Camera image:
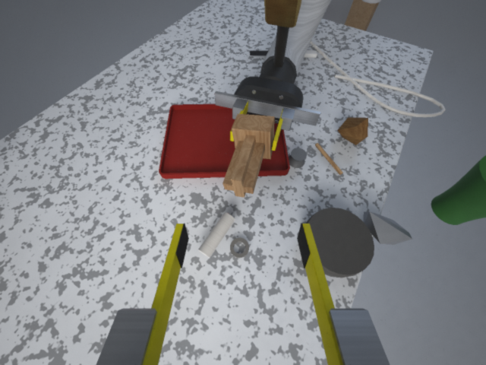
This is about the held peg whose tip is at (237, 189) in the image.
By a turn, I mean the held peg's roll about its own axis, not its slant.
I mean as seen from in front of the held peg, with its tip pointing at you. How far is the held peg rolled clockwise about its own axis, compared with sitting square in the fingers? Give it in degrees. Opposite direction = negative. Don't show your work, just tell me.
-8

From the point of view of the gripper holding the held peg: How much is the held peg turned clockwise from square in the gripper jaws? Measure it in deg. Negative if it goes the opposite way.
8

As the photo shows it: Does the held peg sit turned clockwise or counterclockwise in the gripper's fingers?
Counterclockwise
